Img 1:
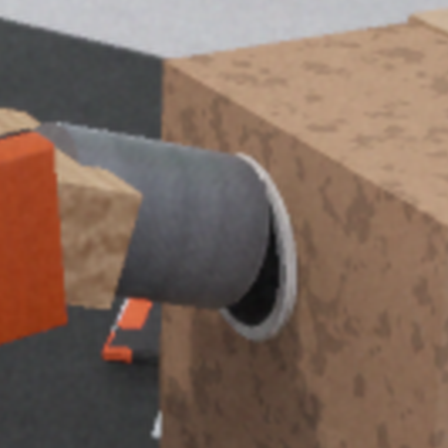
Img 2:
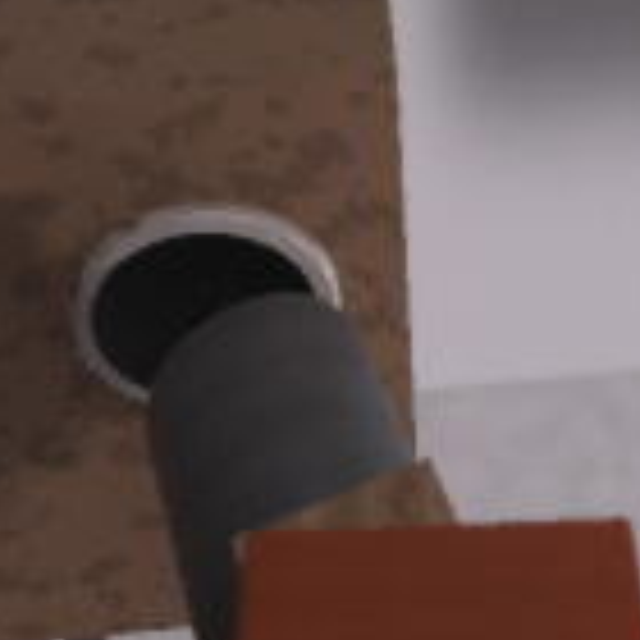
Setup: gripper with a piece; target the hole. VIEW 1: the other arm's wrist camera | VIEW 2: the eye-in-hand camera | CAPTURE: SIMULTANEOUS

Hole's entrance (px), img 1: (240, 249)
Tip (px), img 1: (227, 233)
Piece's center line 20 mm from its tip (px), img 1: (64, 207)
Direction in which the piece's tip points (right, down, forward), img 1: [0.85, 0.08, 0.53]
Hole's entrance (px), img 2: (205, 318)
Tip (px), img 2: (253, 380)
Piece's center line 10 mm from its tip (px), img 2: (295, 504)
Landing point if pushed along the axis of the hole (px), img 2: (254, 341)
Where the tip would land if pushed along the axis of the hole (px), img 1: (253, 228)

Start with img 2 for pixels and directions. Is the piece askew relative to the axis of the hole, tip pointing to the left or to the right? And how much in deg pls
Left, 18°

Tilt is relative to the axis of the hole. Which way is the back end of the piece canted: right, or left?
It's canted right.

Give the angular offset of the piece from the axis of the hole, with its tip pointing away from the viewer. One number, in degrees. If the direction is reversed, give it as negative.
+3

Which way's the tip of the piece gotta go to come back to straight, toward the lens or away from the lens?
Toward

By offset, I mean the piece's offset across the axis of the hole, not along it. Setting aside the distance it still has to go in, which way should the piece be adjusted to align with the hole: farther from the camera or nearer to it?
Nearer

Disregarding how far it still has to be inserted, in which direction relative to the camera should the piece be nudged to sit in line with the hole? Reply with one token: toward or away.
toward
